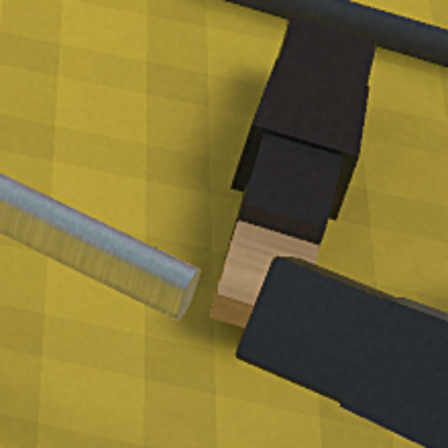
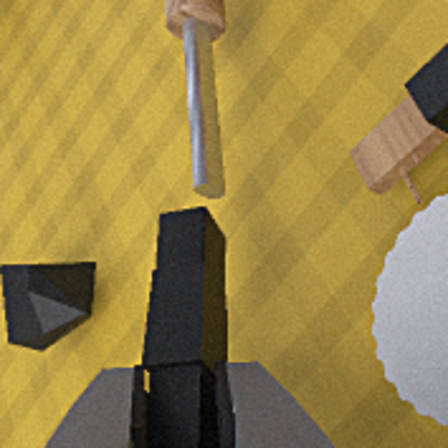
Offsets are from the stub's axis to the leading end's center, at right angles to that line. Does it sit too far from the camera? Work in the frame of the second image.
No.
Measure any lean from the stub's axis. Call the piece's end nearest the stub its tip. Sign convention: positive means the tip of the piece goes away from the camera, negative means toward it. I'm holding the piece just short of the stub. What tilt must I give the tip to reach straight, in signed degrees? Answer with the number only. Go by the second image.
-2
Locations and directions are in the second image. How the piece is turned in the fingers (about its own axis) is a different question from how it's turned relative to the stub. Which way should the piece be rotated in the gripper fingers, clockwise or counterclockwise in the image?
Clockwise
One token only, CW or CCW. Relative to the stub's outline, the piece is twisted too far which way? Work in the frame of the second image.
CW
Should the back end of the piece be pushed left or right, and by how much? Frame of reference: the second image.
Right, 6°
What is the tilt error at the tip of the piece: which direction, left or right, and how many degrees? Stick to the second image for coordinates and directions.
Right, 6°
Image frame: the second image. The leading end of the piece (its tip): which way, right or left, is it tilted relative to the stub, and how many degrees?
Right, 6°
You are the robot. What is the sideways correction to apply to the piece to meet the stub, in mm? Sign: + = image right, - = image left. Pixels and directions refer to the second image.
+4 mm
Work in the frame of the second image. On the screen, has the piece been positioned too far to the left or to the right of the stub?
It has been positioned too far to the left.
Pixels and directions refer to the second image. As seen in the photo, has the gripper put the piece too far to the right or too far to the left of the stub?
It has put it too far to the left.
